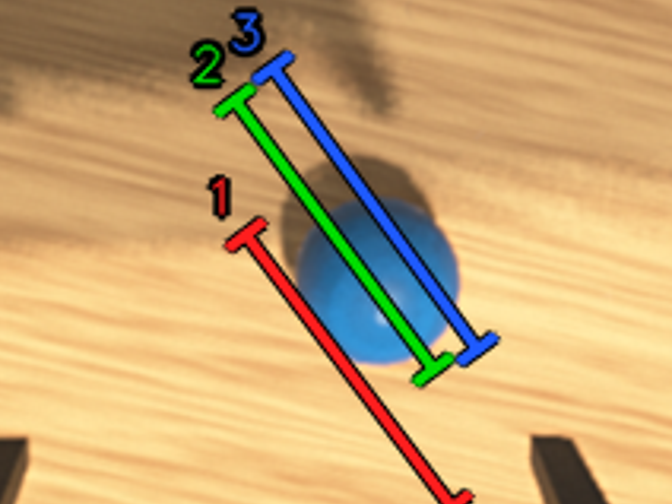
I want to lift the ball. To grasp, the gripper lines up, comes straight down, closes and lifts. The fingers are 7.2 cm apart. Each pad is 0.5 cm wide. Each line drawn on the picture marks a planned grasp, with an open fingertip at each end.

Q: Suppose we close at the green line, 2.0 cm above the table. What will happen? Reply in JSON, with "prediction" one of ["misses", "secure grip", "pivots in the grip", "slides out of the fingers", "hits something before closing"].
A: {"prediction": "secure grip"}
